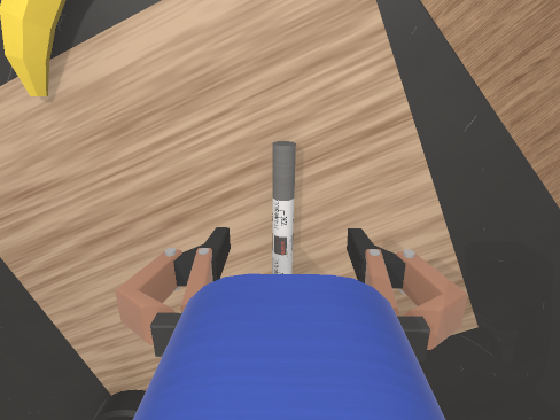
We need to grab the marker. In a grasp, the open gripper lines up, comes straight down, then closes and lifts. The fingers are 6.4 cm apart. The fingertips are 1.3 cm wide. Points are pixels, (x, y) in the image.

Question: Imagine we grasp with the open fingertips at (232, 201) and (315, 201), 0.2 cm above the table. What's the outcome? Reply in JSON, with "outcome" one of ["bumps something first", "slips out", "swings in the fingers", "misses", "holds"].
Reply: {"outcome": "holds"}
